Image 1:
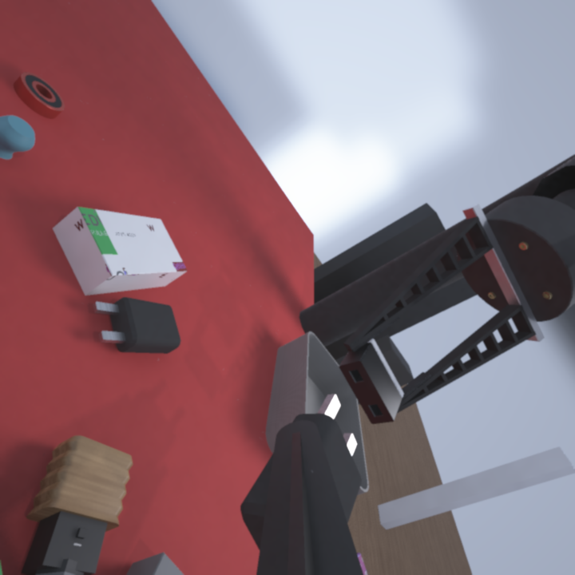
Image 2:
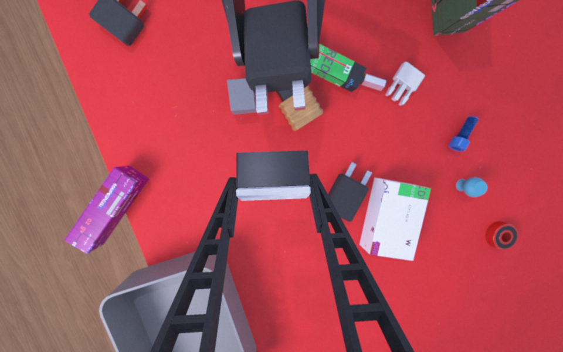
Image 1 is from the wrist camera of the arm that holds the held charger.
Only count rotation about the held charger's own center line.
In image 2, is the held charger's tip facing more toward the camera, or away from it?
toward
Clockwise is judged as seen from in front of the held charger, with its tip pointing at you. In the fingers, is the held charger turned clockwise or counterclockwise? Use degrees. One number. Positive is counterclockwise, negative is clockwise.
-6
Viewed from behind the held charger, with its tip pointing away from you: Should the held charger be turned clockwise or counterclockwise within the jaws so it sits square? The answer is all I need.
clockwise
